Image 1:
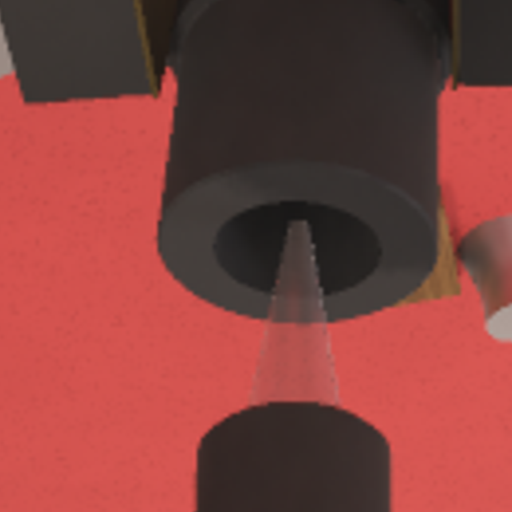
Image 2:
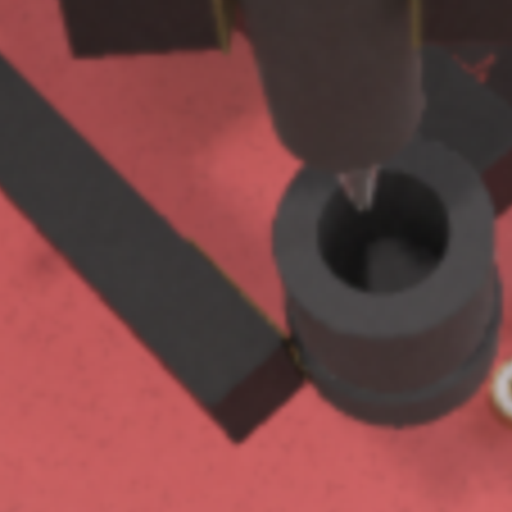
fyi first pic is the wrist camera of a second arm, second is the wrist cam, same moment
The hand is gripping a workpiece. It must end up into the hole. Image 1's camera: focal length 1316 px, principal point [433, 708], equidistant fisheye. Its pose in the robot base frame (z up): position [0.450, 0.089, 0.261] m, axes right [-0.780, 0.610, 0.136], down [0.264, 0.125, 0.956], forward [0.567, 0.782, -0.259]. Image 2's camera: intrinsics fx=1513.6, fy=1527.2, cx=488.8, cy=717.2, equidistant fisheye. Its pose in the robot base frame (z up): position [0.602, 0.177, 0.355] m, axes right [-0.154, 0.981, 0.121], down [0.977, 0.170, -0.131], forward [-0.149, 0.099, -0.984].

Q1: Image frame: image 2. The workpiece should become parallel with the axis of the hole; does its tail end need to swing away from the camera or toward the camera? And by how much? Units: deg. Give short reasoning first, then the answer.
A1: If it were straight, the workpiece would be seen about 22° from end-on
It's seen about 25° from end-on
Its tail end leans 25 - 22 = 3° away from the camera, so its tip points toward the camera
Final answer: 3 degrees toward
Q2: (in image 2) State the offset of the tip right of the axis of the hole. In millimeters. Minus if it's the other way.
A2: -2.0
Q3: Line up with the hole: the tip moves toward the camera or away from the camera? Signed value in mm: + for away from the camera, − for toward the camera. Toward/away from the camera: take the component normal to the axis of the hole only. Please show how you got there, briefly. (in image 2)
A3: Image 2: tip at [362, 203], hole at [383, 231]
Image 1: tip at [298, 225], hole at [297, 251]
Let g be the gap along the axis, d the offset away from image 2's camera, and s the offset to the right in image 2
s ≈ -2.0 mm
In image 2 it looks 3.9 mm out along the axis: 0.36 g + 0.93 d + 0.01 s = 3.9
In image 1 it looks -2.5 mm out along the axis: 0.81 g - 0.52 d + 0.25 s = -2.5
Solving: g = 0.2 mm, d = 4.1 mm
Final answer: -4.1
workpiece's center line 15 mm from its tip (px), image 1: [295, 353]
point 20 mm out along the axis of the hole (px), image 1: [287, 428]
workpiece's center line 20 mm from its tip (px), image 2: [349, 128]
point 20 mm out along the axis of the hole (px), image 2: [374, 168]
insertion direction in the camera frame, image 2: [-0.02, 0.05, 1.00]
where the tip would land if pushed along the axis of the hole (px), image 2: [362, 203]
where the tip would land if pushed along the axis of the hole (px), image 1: [299, 224]
